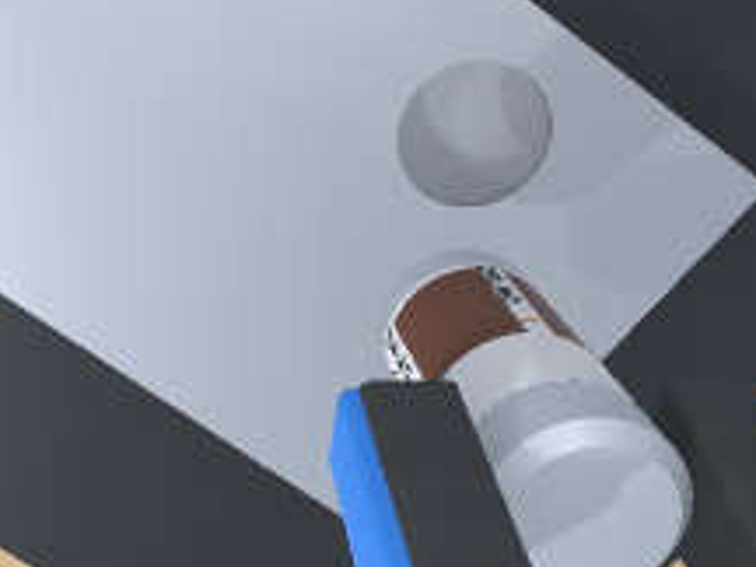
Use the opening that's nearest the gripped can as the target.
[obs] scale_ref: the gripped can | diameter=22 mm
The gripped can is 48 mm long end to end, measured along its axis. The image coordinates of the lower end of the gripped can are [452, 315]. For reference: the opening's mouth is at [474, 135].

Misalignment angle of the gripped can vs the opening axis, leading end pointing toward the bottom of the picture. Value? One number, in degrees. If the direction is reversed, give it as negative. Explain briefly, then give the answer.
Leading end at [452, 315]
30 mm back along its center line: [529, 430]
If it were straight, that would be at [527, 430]
The difference has a component of 0.1 px toward the top of the picture
At about 7.66 px/mm, that's 0.1 / 7.66 = 0.0 mm
Its rear end leans asin(0.0 / 30) = 0° that way
=> 0

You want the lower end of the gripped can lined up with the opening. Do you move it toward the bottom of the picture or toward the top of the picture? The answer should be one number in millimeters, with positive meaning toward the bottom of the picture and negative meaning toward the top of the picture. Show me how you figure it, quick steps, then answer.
Leading end at [452, 315], opening at [474, 135]
Gap along the axis ≈ 24.2 mm
Pushed straight in, it lands at [408, 248]
Its miss has a component of 114.5 px toward the bottom of the picture
Scale that way ≈ 6.03 px/mm
Offset = 114.5 / 6.03 = 19.0 mm
=> -19.0

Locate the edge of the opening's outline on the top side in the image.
[482, 59]

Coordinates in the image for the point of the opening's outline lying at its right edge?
[552, 135]

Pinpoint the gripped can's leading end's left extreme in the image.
[388, 315]

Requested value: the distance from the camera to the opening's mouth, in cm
19.2 cm

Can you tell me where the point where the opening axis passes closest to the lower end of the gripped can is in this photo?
[529, 188]
